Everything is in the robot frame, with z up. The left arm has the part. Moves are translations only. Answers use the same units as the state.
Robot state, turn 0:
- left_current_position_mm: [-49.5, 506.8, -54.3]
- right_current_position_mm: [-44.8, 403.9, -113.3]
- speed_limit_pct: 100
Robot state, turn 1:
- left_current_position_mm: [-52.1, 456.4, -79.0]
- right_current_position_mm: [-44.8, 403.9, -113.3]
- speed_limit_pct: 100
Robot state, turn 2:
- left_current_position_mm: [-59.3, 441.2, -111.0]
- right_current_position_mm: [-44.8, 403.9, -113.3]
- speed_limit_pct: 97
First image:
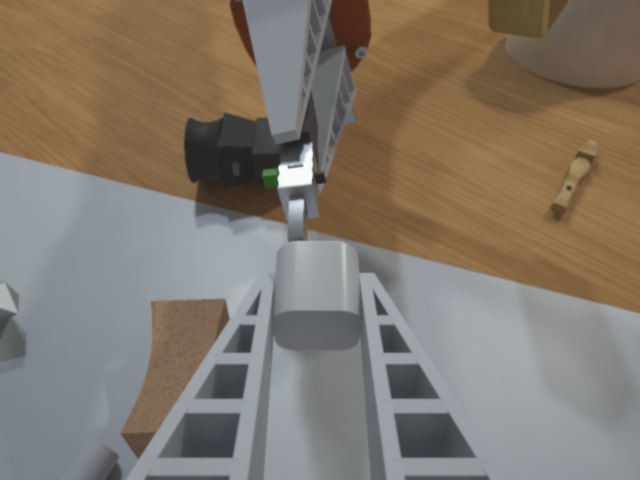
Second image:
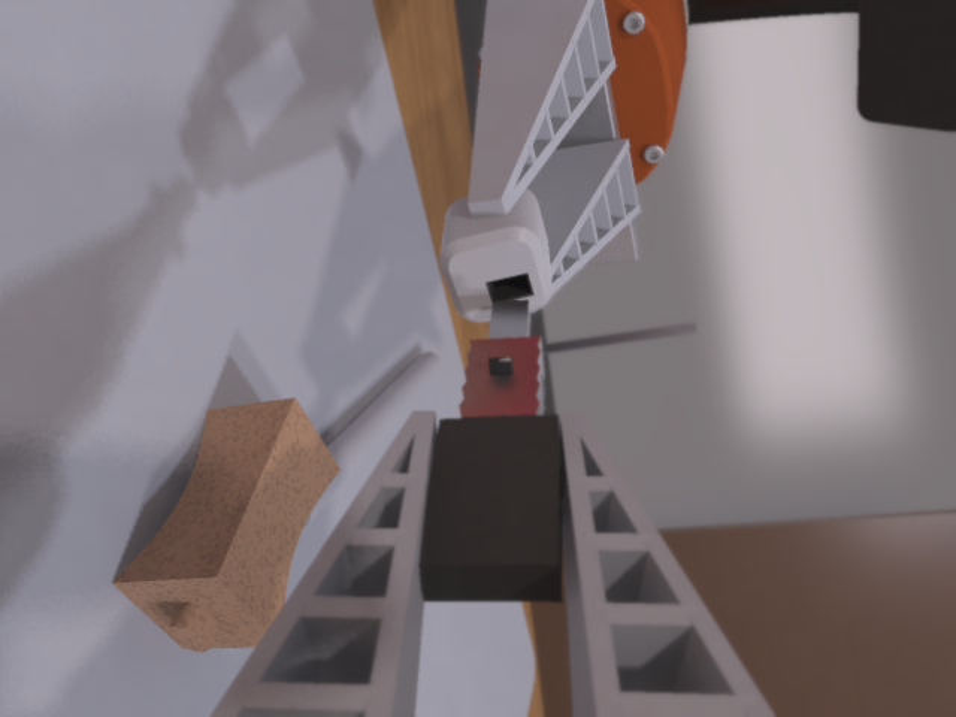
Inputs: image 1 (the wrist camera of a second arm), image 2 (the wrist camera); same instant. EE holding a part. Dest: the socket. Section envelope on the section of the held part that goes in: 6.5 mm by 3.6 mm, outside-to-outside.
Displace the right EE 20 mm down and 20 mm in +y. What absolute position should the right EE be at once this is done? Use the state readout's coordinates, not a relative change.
[-44.8, 423.9, -133.3]
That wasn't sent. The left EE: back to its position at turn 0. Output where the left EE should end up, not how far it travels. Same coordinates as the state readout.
[-49.5, 506.8, -54.3]
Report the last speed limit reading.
97%
